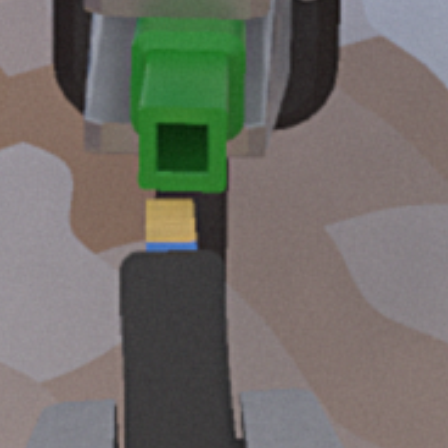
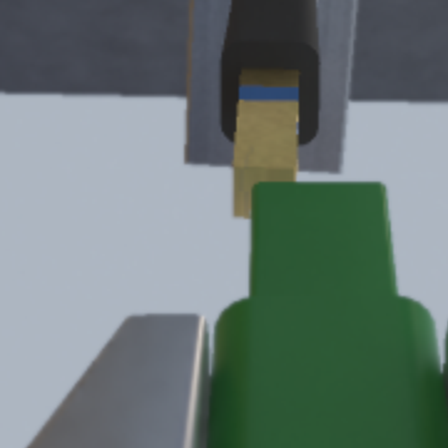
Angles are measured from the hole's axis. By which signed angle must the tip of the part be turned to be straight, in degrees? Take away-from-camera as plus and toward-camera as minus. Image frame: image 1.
-1.5°
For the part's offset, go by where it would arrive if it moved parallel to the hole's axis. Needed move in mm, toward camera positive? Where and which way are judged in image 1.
2.9 mm
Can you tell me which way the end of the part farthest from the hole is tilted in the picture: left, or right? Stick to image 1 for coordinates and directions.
Right
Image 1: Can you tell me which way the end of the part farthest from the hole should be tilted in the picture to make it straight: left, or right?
Left
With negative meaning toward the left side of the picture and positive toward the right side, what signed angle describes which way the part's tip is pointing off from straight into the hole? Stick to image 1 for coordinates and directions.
-3.3°
